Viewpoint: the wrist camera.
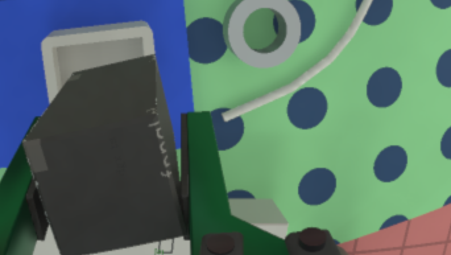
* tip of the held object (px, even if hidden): [123, 102]
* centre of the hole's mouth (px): [102, 87]
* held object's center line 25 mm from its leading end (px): [119, 127]
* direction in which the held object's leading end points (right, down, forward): [-0.05, -0.13, 0.99]
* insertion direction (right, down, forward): [-0.12, -0.12, 0.99]

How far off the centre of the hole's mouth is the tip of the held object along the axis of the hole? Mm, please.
Unclear when looking along the axis: about 25 to 45 mm. A look from the side would help.
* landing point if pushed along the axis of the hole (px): [122, 82]

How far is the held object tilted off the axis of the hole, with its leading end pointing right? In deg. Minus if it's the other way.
+4

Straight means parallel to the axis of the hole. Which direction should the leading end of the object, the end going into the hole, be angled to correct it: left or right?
left

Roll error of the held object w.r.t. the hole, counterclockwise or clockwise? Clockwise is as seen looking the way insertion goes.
counterclockwise

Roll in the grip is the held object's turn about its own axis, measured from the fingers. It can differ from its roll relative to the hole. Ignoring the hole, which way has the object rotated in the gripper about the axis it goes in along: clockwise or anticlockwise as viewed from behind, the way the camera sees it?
anticlockwise

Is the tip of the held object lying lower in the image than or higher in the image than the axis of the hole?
higher

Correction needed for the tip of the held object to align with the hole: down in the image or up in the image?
down
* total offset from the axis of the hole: 8 mm
